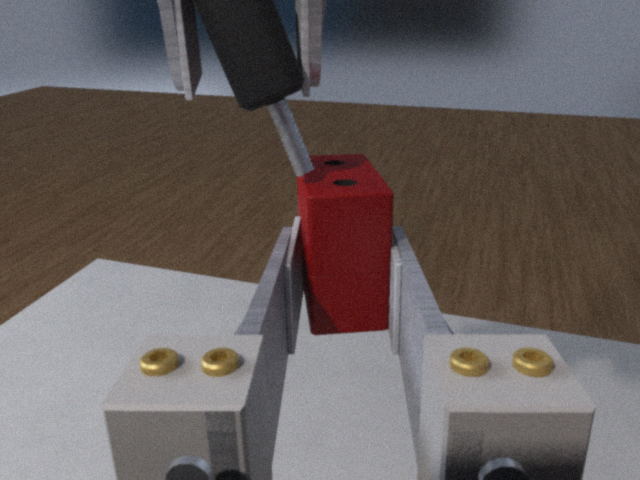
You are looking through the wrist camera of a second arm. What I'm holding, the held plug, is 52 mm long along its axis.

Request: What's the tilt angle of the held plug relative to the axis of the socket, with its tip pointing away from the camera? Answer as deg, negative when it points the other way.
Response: -3

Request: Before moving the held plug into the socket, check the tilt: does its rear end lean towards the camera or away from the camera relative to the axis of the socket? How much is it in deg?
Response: away, 3 degrees

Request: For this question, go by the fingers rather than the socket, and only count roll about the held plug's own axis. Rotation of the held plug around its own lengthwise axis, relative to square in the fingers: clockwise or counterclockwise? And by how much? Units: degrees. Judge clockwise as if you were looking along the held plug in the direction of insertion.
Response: clockwise, 1 degree

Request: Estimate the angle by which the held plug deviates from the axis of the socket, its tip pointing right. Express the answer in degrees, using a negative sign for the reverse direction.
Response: +21

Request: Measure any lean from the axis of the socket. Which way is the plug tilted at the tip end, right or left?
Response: Right
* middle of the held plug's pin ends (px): [304, 166]
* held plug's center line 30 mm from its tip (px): [254, 46]
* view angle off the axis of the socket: 75 degrees
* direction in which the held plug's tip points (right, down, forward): [0.37, 0.88, 0.31]
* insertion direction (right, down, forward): [0.02, 0.93, 0.38]
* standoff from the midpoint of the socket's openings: 1.5 mm
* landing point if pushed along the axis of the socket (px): [304, 172]
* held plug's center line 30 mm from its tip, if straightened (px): [300, 36]
